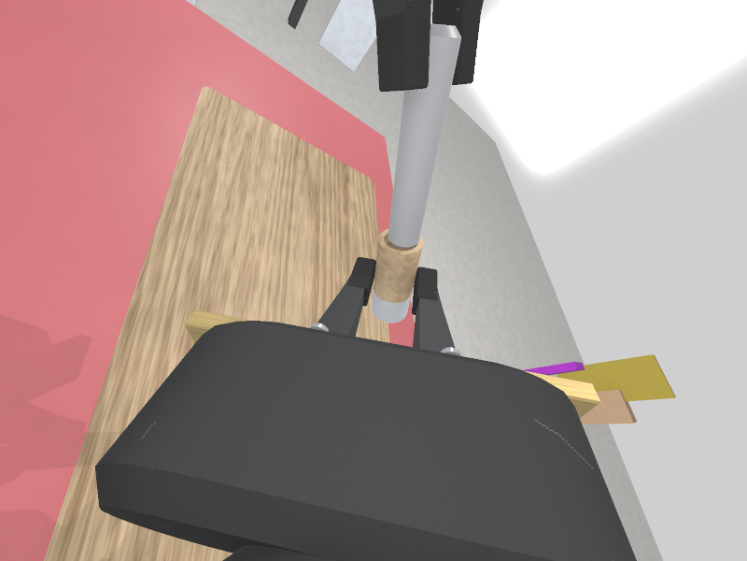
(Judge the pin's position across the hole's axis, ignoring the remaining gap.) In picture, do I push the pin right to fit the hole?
No
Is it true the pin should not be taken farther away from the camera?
No
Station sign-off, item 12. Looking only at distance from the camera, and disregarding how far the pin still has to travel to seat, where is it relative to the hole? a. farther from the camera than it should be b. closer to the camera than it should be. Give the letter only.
b
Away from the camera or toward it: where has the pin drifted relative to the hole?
Toward it
